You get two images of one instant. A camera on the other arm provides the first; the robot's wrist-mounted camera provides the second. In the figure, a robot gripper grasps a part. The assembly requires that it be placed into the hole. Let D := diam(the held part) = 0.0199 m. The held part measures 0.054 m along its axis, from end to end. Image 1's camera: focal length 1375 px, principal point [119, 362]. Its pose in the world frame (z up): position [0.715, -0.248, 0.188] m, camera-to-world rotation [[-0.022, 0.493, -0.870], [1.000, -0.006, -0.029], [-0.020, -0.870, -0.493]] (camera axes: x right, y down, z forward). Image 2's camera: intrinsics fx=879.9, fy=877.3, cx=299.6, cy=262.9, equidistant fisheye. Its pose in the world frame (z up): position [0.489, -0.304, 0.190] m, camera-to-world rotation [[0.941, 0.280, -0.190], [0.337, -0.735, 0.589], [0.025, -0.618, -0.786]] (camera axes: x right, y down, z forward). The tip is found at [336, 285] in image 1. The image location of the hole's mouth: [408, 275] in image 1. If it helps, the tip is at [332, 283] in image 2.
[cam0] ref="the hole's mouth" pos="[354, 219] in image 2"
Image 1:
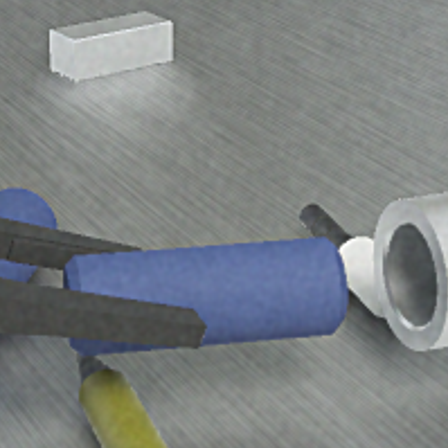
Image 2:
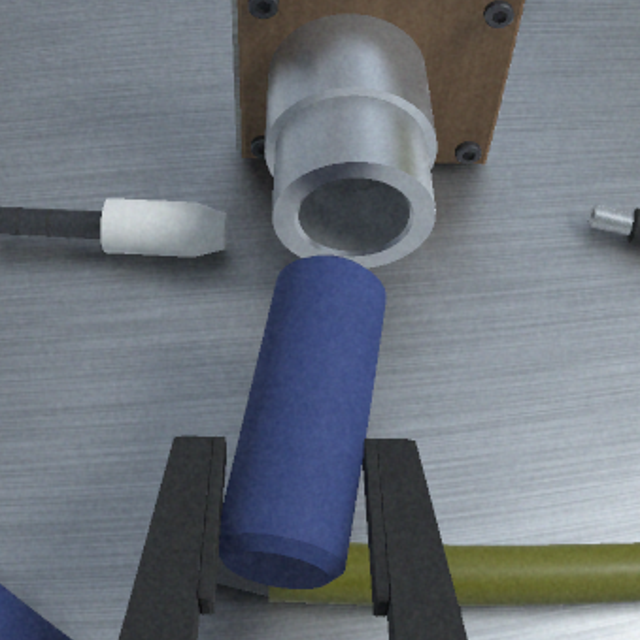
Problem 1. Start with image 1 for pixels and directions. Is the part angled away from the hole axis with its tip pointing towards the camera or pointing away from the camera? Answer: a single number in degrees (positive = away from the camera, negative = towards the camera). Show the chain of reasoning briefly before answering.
Tip at [336, 285]
30 mm back along its center line: [189, 297]
If it were straight, that would be at [196, 309]
The difference has a component of 6.9 px away from the camera
At about 1.62 px/mm, that's 6.9 / 1.62 = 4.3 mm
Its rear end leans asin(4.3 / 30) = 8° that way, so its tip points towards the camera
=> -8
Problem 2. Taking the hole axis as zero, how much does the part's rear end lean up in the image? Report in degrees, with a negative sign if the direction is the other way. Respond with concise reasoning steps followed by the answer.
Tip at [336, 285]
30 mm back along its center line: [189, 297]
If it were straight, that would be at [196, 309]
The difference has a component of 13.0 px up in the image
At about 5.07 px/mm, that's 13.0 / 5.07 = 2.6 mm
Its rear end leans asin(2.6 / 30) = 5° that way, so its tip points down in the image
=> 5
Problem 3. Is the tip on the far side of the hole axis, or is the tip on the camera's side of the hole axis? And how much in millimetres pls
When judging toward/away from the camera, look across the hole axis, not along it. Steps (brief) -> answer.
Image 1: tip at [336, 285], hole at [408, 275]
Image 2: tip at [332, 283], hole at [354, 219]
Let g be the gap along the axis, d the offset away from image 1's camera, and s the offset downward in image 1
s ≈ -0.6 mm
In image 1 it looks 14.5 mm out along the axis: 0.89 g + 0.46 d = 14.5
In image 2 it looks -4.4 mm across the axis (right is positive): -0.92 d + 0.39 s = -4.4
Solving: g = 14.0 mm, d = 4.5 mm
=> 4.5 mm to the far side
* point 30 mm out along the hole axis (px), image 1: [271, 299]
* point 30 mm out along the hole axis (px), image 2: [359, 354]
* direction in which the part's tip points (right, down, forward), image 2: [0.17, -0.77, 0.62]
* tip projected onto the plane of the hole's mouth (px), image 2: [331, 224]
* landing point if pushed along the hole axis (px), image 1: [398, 274]
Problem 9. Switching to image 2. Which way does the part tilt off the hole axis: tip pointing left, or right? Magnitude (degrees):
9° right
